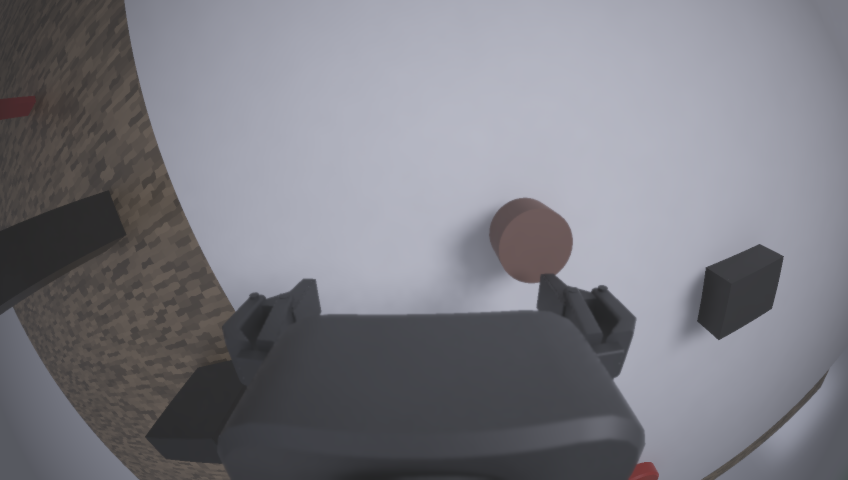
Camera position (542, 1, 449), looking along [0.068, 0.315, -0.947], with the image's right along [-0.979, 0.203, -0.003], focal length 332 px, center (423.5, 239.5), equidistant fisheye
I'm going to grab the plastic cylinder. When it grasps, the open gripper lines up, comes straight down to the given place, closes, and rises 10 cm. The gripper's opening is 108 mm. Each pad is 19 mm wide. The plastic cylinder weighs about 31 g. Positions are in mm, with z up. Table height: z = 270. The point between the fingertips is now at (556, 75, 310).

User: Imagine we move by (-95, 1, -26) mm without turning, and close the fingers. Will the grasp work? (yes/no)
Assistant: no

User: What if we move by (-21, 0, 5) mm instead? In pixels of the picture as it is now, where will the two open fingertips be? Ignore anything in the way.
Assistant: (356, 294) and (581, 286)

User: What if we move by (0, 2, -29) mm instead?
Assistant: (333, 274) and (523, 270)

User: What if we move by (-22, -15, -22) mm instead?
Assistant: (360, 243) and (561, 239)

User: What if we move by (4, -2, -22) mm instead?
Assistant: (322, 274) and (518, 270)
